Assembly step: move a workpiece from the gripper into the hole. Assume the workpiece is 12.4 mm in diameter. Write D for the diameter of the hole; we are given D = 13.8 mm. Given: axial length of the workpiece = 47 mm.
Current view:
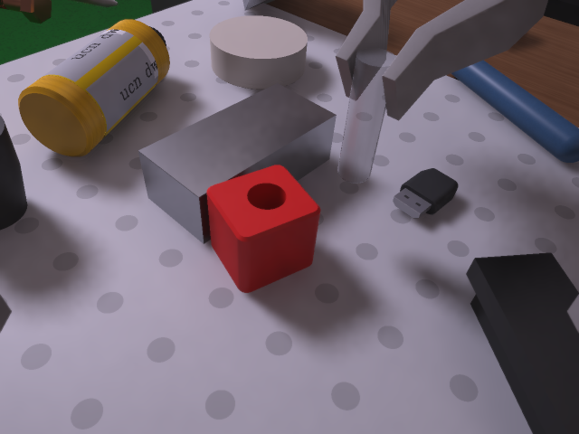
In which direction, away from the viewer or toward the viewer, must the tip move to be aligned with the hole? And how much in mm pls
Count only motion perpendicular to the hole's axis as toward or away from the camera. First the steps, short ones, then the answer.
Tip at (353, 173), hole at (266, 195)
Gap along the axis ≈ 0.2 mm
Pushed straight in, it lands at (353, 174)
Its miss has a component of 32.5 px away from the viewer
Scale that way ≈ 1.8 px/mm
Offset = 32.5 / 1.8 = 18.1 mm
So: Toward, 18.1 mm

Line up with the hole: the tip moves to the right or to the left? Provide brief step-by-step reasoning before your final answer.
Tip at (353, 173), hole at (266, 195)
Gap along the axis ≈ 0.2 mm
Pushed straight in, it lands at (353, 174)
Its miss has a component of 83.2 px to the right
Scale that way ≈ 2.74 px/mm
Offset = 83.2 / 2.74 = 30.4 mm
So: Left

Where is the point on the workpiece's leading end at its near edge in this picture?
(353, 183)

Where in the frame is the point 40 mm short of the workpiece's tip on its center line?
(373, 76)

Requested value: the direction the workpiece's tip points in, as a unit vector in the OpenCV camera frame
[-0.05, 0.70, 0.71]

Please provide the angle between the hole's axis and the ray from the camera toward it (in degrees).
47°

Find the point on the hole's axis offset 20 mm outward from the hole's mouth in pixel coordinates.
(268, 150)

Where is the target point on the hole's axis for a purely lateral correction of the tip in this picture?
(266, 195)
